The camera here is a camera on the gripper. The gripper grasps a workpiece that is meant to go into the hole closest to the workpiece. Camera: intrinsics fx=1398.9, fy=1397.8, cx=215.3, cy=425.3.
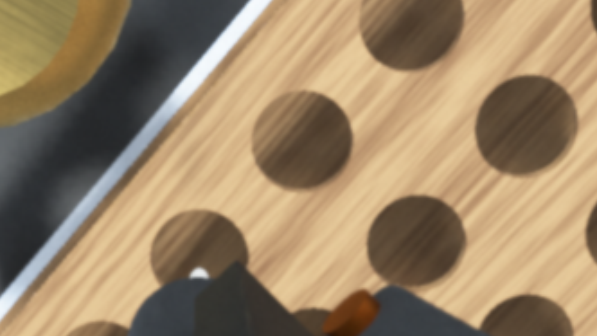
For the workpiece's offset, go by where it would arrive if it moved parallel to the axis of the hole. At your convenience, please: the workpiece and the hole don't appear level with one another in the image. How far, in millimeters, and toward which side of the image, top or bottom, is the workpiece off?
Toward the top, 1.1 mm
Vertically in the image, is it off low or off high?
High
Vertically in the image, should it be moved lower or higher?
Lower
